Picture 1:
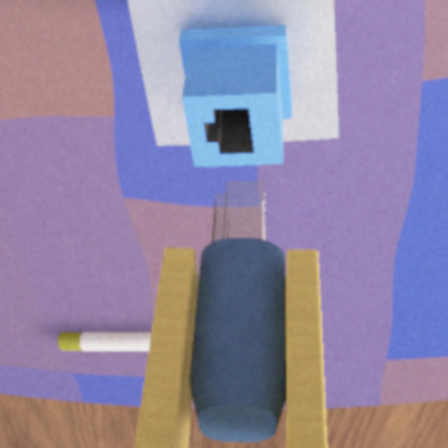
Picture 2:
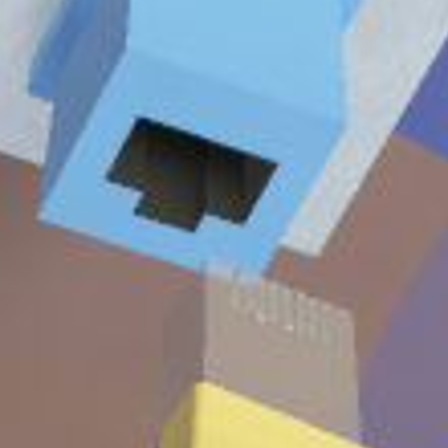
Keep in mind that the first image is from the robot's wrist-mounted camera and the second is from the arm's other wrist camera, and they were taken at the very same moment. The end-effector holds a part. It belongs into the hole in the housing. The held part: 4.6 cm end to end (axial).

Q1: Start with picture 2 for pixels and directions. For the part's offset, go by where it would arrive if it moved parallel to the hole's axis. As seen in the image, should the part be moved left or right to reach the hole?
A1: Left
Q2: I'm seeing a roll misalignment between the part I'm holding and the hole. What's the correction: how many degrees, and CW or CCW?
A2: 4° CCW
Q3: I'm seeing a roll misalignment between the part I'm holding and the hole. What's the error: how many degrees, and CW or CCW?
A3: 4° CW
